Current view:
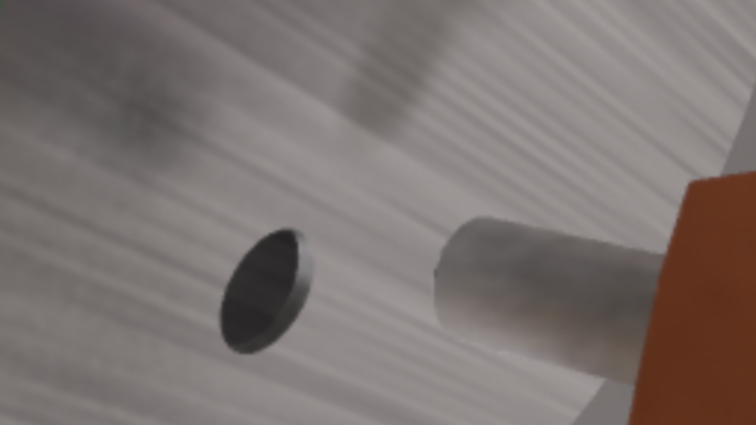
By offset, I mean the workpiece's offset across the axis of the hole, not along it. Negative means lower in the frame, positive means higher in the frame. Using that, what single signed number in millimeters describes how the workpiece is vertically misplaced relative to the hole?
+7.2 mm
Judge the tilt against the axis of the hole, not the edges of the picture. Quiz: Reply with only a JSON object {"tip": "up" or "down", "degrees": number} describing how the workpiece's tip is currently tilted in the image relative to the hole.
{"tip": "down", "degrees": 9}
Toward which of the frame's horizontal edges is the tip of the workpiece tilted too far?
Toward the bottom edge
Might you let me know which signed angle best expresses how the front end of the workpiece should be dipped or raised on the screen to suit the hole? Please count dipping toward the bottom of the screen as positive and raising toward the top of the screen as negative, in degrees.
-9°
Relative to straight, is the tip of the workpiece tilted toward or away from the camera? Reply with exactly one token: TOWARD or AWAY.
AWAY
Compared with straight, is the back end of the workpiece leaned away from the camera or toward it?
Toward the camera
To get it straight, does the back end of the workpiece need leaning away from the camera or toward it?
Away from the camera
